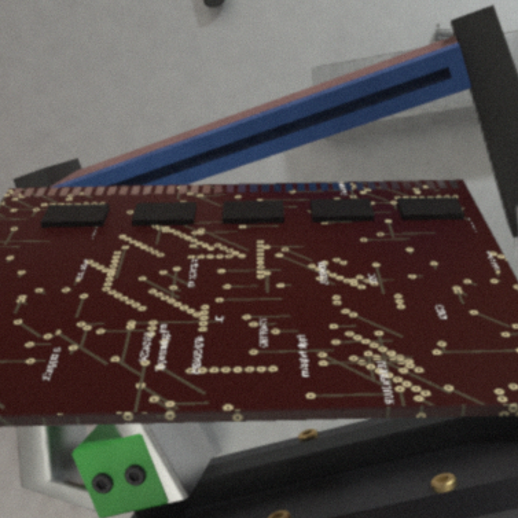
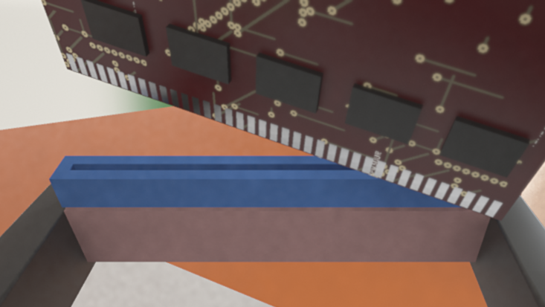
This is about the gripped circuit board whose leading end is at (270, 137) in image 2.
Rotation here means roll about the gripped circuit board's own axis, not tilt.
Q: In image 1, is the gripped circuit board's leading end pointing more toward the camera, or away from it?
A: Away
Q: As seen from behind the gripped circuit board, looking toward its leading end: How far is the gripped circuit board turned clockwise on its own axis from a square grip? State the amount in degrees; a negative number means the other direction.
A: -2
